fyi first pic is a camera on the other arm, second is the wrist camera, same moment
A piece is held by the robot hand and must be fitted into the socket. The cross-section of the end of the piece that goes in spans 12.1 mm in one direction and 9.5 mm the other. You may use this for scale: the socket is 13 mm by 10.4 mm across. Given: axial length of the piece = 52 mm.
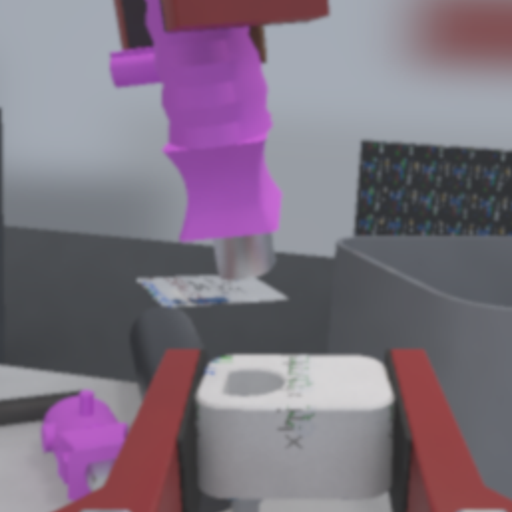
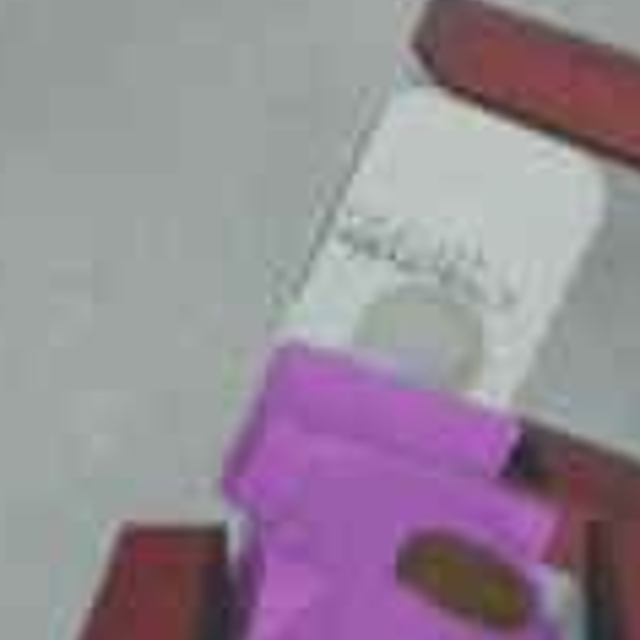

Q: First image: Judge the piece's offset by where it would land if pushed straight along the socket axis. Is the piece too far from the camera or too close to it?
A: Too far from the camera, by 5.8 mm.
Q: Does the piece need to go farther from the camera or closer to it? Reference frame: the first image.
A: Closer to the camera, by 5.8 mm.
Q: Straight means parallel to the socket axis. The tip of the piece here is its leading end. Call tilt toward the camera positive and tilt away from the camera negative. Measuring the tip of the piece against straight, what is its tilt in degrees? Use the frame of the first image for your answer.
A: -11°
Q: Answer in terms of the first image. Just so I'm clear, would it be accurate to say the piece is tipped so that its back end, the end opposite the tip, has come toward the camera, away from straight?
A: Yes
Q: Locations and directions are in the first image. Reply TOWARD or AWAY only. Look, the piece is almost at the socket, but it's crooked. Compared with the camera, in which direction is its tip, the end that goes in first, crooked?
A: AWAY
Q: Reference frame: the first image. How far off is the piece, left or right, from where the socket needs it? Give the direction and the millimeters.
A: 0.7 mm left
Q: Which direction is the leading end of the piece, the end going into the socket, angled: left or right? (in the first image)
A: right
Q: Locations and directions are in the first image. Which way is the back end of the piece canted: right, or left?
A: It's canted left.
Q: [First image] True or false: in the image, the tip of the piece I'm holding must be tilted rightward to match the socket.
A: False
